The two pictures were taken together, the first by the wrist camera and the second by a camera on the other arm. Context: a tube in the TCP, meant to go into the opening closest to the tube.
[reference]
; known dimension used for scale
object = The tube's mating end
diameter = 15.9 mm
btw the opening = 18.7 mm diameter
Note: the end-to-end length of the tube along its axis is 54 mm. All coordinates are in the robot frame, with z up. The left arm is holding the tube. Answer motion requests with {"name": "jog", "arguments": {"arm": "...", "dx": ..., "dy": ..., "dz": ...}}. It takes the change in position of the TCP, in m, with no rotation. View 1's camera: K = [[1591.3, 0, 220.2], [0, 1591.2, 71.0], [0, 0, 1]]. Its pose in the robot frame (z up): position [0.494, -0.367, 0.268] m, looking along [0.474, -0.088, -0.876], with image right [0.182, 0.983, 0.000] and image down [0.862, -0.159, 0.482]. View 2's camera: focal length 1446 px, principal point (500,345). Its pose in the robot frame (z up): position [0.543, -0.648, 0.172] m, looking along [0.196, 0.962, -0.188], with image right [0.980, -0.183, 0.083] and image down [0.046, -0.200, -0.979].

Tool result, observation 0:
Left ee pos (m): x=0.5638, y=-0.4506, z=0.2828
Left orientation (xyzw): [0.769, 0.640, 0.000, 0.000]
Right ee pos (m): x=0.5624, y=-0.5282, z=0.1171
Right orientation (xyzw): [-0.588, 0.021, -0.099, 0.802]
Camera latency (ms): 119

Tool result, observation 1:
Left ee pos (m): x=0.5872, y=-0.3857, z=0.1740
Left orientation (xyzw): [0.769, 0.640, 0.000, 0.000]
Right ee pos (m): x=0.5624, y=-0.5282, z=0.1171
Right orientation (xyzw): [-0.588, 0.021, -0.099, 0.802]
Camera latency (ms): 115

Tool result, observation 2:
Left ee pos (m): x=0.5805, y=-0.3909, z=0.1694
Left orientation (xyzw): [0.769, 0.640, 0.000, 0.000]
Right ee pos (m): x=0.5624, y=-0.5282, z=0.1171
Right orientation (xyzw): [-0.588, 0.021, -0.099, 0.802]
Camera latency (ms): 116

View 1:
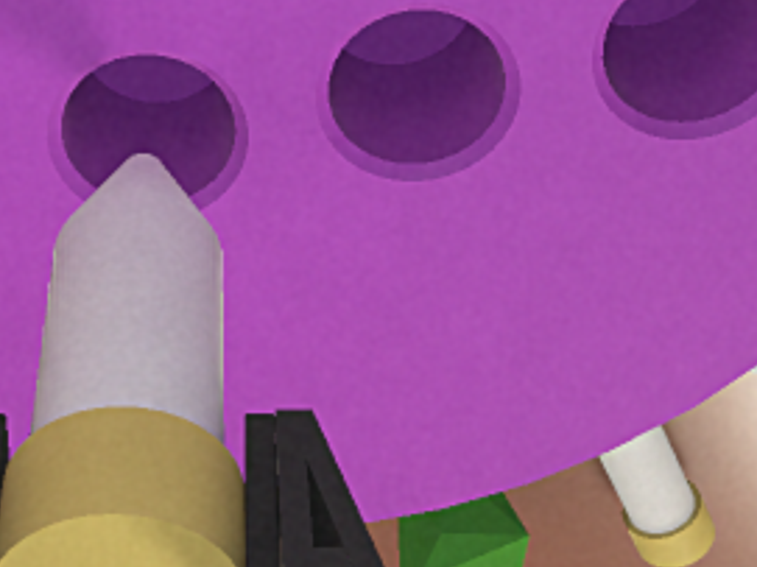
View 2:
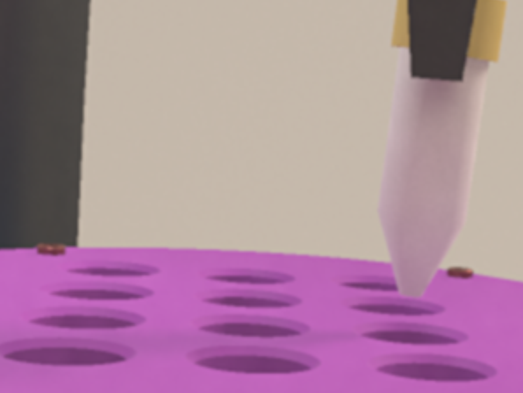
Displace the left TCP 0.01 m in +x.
{"name": "jog", "arguments": {"arm": "left", "dx": 0.0100, "dy": 0.0000, "dz": 0.0000}}
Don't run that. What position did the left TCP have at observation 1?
x=0.5872, y=-0.3857, z=0.1740
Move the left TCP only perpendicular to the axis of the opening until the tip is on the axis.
{"name": "jog", "arguments": {"arm": "left", "dx": 0.0005, "dy": 0.0001, "dz": 0.0000}}
